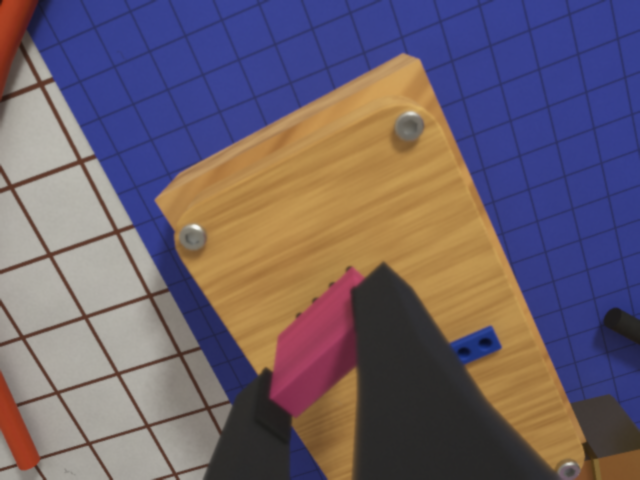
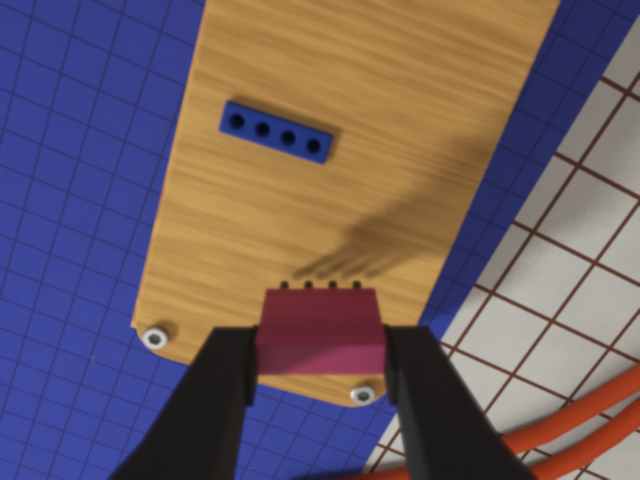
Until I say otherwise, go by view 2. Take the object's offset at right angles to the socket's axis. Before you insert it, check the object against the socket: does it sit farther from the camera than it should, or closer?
Farther

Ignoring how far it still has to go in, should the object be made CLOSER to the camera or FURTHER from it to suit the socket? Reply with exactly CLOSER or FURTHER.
CLOSER

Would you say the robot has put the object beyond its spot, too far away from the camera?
Yes

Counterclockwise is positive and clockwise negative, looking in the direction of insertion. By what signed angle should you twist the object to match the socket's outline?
-18°

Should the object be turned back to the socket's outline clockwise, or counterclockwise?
clockwise

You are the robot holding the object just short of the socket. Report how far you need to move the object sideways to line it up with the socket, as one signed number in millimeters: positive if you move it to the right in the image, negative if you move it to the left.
-12.0 mm
